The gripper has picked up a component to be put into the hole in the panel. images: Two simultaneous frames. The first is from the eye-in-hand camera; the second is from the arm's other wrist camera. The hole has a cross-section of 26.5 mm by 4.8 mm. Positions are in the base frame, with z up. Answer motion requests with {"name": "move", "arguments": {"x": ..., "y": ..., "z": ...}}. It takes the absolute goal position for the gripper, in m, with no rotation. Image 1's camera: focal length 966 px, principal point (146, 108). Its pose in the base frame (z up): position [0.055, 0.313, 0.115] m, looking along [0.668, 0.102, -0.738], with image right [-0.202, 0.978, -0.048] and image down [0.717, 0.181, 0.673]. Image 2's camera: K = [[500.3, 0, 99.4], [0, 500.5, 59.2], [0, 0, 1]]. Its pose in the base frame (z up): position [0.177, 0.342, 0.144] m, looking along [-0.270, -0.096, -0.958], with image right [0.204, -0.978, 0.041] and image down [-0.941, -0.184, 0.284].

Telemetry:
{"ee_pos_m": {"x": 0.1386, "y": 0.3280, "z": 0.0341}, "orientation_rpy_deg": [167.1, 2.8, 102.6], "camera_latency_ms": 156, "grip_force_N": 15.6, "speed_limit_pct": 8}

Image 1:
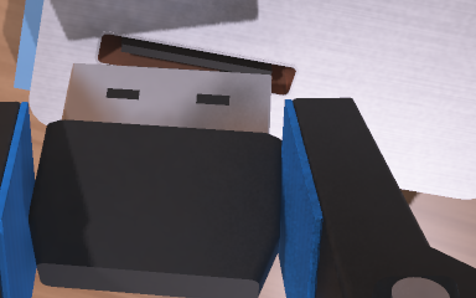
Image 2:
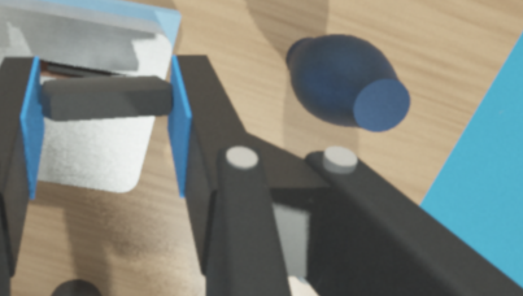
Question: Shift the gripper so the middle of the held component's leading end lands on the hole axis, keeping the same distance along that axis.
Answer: {"name": "move", "arguments": {"x": 0.1388, "y": 0.3315, "z": 0.0341}}
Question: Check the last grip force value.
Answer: 15.6 N
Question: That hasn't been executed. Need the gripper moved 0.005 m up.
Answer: {"name": "move", "arguments": {"x": 0.1386, "y": 0.3280, "z": 0.0391}}
